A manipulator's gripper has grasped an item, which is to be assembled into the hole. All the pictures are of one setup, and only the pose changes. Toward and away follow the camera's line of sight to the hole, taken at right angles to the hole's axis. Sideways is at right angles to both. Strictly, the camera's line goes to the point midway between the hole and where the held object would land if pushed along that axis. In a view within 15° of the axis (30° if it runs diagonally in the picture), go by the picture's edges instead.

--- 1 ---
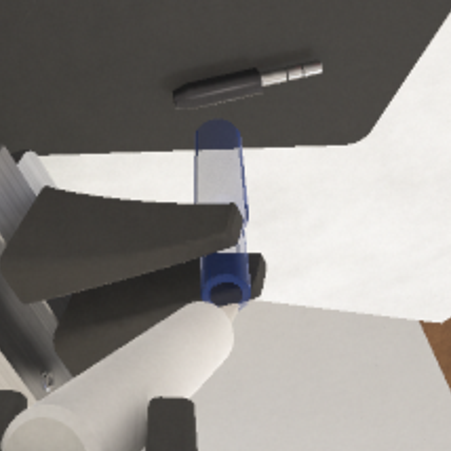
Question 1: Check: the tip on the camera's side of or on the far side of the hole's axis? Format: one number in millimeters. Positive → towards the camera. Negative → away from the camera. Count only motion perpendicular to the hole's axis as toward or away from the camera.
12.1
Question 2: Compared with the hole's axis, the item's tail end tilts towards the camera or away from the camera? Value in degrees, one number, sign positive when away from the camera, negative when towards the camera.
-33
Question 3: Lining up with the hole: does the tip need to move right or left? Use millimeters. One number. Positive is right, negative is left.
-2.0
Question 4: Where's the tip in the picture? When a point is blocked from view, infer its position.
(235, 306)
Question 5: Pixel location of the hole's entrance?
(226, 295)
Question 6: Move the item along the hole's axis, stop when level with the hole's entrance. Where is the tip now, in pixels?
(231, 255)

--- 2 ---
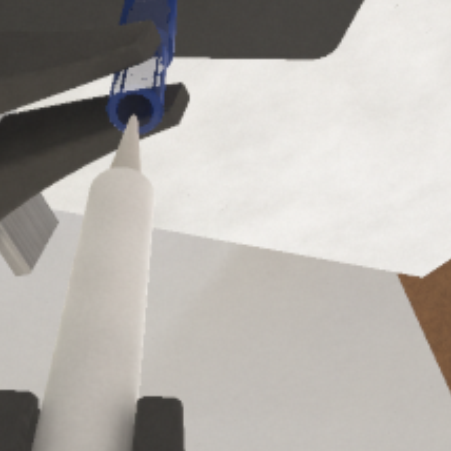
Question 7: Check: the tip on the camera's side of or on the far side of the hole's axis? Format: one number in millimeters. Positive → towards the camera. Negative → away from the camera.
0.0
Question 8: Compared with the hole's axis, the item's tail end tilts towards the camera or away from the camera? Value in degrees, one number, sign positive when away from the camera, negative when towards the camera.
0
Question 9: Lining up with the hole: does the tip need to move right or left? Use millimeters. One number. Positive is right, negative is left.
0.0
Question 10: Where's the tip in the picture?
(133, 118)
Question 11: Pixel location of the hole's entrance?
(134, 110)
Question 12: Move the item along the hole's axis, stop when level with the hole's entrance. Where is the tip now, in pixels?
(134, 110)

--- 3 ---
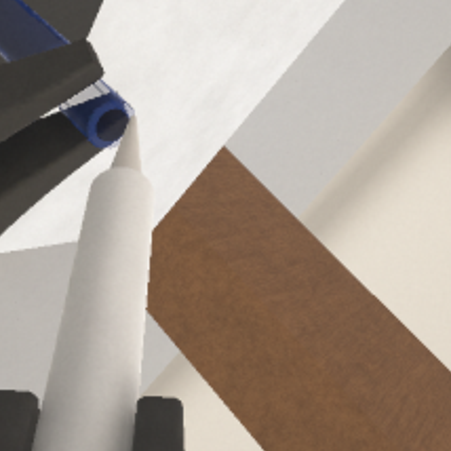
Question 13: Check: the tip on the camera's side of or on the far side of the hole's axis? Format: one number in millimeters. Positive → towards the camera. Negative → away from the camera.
4.8
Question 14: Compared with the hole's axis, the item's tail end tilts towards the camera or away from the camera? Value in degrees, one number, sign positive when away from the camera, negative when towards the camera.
-21
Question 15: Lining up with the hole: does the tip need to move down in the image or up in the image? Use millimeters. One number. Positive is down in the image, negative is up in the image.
4.3
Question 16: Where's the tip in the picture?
(133, 118)
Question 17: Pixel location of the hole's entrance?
(112, 125)
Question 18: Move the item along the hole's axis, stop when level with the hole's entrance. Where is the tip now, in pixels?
(113, 99)

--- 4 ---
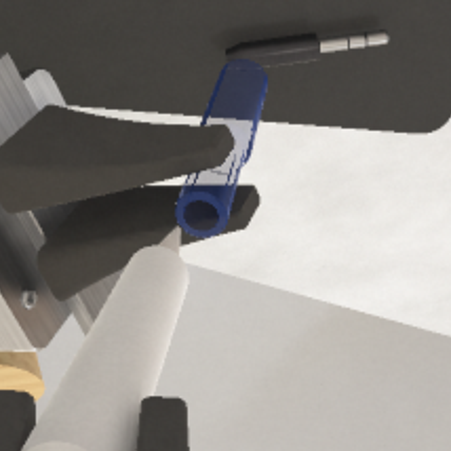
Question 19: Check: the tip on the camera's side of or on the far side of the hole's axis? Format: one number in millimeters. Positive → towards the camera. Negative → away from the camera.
-1.4
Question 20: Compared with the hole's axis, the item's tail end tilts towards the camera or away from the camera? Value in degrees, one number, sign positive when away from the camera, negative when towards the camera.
-18
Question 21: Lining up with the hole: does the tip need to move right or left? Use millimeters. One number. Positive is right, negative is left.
3.9
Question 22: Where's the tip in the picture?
(177, 230)
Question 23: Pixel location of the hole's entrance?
(200, 215)
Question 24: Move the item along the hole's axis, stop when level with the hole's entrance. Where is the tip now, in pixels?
(182, 214)

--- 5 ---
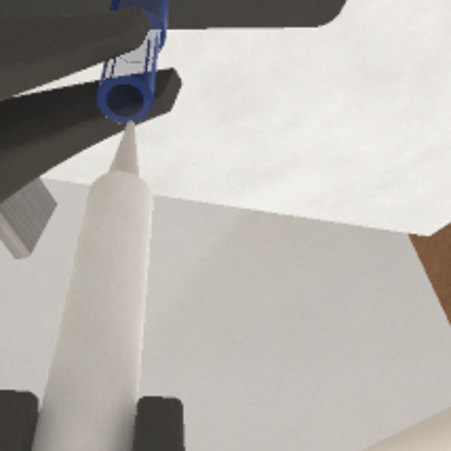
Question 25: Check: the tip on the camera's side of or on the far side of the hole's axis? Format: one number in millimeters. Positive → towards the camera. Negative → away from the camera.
-3.6
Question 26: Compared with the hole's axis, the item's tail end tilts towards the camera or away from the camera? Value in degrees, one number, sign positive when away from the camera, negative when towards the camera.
-4
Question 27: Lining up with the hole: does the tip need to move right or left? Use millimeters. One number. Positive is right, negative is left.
-2.1
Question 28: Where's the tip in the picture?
(131, 124)
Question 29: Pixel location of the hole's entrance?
(124, 100)
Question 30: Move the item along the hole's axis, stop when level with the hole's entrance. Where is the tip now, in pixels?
(132, 115)

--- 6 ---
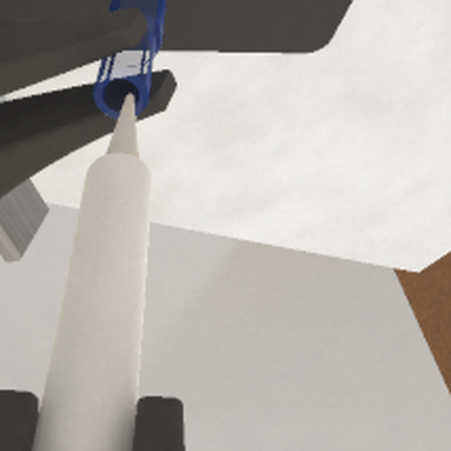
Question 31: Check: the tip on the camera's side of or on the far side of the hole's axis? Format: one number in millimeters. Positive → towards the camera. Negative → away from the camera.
3.7
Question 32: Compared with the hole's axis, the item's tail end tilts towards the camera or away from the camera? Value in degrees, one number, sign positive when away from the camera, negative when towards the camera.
4
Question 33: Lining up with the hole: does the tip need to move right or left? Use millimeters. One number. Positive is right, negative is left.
-2.0
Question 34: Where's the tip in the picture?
(130, 96)
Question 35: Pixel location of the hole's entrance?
(120, 95)
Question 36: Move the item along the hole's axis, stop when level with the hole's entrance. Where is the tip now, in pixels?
(132, 82)

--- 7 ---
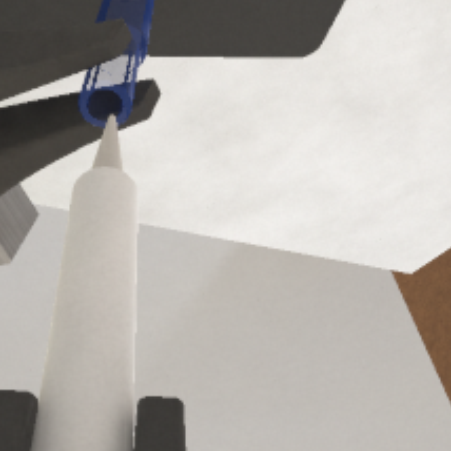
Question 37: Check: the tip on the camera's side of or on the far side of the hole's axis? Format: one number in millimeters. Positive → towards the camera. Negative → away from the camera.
3.2
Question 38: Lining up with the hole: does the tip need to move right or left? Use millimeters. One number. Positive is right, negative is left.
-2.2
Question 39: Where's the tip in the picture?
(112, 117)
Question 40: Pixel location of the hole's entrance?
(104, 105)
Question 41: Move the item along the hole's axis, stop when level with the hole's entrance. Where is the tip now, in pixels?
(116, 95)

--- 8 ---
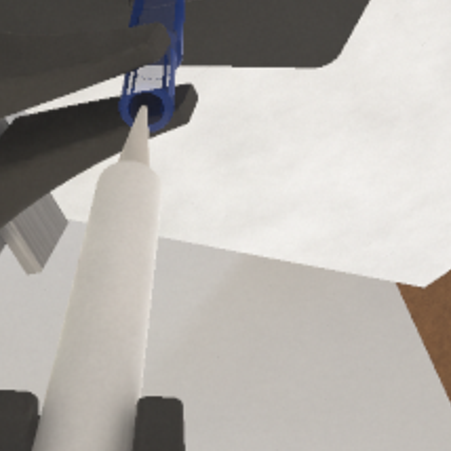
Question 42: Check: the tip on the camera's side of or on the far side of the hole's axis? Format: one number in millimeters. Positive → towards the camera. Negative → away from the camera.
4.3
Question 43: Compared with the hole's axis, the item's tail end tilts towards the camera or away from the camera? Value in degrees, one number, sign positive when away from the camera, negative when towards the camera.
3
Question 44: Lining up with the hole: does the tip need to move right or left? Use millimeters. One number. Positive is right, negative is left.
0.6
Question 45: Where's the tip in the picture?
(143, 108)
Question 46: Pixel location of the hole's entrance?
(146, 108)
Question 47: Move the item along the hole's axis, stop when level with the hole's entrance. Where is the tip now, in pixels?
(145, 91)
